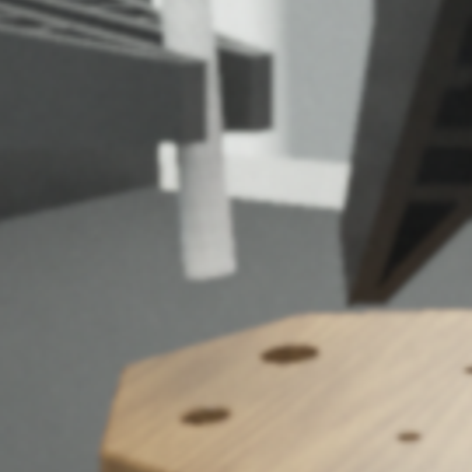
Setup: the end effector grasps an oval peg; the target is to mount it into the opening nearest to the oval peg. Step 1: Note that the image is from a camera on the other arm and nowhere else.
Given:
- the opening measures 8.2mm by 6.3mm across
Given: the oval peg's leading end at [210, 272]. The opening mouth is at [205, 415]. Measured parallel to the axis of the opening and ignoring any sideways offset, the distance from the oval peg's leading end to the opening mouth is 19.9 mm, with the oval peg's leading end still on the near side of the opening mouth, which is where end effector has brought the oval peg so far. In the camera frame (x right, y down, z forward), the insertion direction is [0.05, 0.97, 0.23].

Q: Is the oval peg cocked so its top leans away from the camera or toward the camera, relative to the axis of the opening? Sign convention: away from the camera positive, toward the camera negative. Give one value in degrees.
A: +2
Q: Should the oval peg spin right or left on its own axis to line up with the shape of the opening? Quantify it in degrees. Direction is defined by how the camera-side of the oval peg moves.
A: Hard to tell from this view: somewhere between 10° right and 40° right. I'd look again from closer, or from another side.
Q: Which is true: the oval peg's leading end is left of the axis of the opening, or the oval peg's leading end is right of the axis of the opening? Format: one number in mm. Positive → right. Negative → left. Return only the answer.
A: +1.5
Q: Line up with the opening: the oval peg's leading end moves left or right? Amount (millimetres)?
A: left, 1.5 mm
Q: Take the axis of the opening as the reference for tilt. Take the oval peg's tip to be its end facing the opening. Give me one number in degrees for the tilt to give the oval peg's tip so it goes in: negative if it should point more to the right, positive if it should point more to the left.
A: +3°
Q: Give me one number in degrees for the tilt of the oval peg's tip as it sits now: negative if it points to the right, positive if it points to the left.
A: -3°
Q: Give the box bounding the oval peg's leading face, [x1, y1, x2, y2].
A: [186, 266, 233, 277]
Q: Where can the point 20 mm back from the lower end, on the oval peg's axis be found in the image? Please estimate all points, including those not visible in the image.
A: [196, 120]
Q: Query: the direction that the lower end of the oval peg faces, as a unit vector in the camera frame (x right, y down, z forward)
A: [0.10, 0.98, 0.20]
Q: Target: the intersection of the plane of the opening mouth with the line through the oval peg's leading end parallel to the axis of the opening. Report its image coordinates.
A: [216, 416]
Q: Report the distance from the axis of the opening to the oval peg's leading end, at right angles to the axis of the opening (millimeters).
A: 1.6 mm
